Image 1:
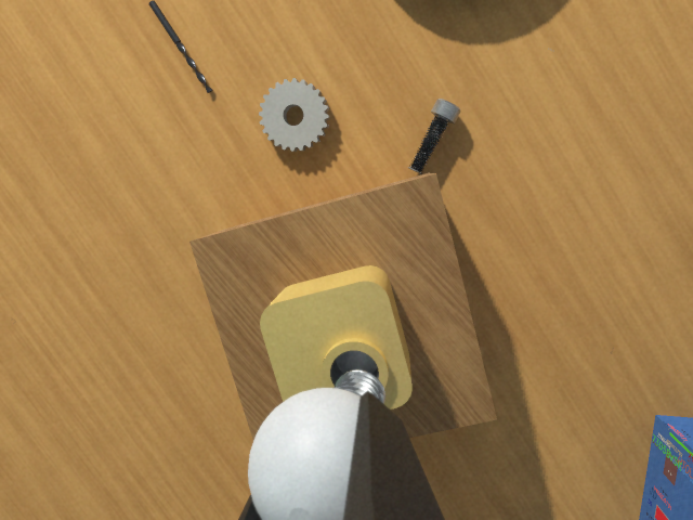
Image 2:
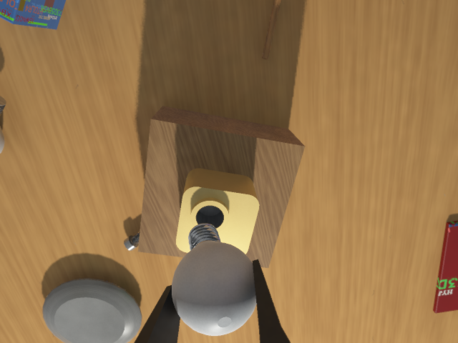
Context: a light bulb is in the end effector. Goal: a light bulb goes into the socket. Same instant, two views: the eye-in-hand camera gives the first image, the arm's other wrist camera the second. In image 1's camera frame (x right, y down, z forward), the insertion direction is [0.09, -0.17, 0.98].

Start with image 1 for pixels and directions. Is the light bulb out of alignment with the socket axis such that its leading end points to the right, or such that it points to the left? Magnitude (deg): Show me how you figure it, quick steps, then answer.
Leading end at (360, 393)
50 mm back along its center line: (312, 494)
If it were straight, that would be at (346, 485)
The difference has a component of 32.9 px to the left
At about 4.39 px/mm, that's 32.9 / 4.39 = 7.5 mm
Its tail end leans asin(7.5 / 50) = 9° that way, so its leading end points to the right
Answer: right, 9°
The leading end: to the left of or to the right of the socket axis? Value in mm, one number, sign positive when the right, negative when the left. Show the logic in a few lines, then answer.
Leading end at (360, 393), socket at (354, 373)
Gap along the axis ≈ 19.0 mm
Pushed straight in, it lands at (363, 370)
Its miss has a component of 8.8 px to the right
Scale that way ≈ 2.82 px/mm
Offset = 8.8 / 2.82 = 3.1 mm
Answer: 3.1
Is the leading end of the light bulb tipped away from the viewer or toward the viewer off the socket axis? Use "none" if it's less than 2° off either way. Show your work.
If it were straight, the light bulb would be seen about 24° from end-on
It's seen about 30° from end-on
Its tail end leans 30 - 24 = 6° away from the viewer, so its leading end points toward the viewer
Answer: toward
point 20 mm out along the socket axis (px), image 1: (349, 397)
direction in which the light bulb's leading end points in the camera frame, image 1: [0.25, -0.23, 0.94]
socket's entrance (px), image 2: (209, 217)
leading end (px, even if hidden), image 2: (203, 235)
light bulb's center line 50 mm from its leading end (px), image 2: (220, 305)
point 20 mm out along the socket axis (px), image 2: (209, 236)
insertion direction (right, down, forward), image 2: [-0.05, -0.38, 0.92]
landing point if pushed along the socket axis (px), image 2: (204, 217)
